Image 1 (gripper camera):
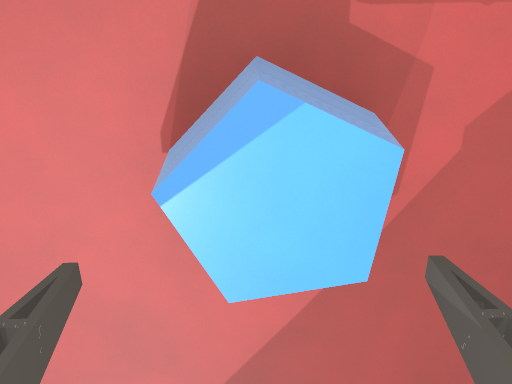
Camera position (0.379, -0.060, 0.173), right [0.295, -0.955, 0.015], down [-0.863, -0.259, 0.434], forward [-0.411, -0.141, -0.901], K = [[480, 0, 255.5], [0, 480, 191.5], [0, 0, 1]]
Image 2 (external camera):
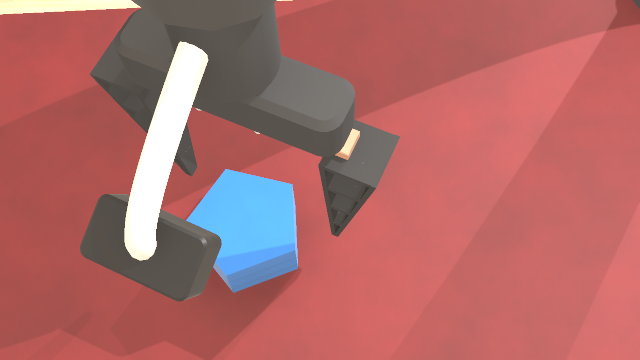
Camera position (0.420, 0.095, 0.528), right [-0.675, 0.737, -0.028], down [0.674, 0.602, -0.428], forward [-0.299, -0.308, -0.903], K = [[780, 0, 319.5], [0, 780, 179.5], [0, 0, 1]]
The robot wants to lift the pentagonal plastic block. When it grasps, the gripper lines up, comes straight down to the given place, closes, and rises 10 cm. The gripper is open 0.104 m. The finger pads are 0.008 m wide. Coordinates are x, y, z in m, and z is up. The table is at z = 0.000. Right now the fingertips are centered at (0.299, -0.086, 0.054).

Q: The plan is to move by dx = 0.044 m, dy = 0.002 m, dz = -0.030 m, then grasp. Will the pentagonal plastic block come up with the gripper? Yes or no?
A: No
